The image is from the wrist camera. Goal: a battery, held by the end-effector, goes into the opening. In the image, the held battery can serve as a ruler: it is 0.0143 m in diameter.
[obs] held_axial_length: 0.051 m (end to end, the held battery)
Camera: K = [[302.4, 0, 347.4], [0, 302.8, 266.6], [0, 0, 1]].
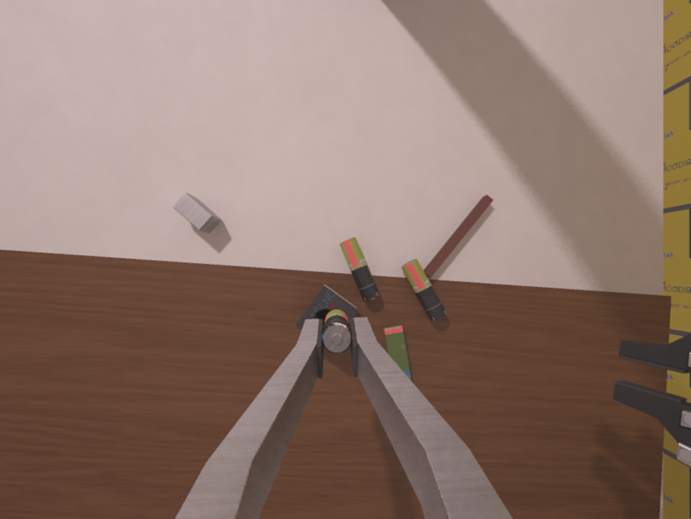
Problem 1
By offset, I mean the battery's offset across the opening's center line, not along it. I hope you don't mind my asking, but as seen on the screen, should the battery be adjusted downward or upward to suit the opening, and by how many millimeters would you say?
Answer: Downward, 4 mm

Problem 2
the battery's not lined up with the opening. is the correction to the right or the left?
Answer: to the left

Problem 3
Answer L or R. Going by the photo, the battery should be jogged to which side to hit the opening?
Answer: L
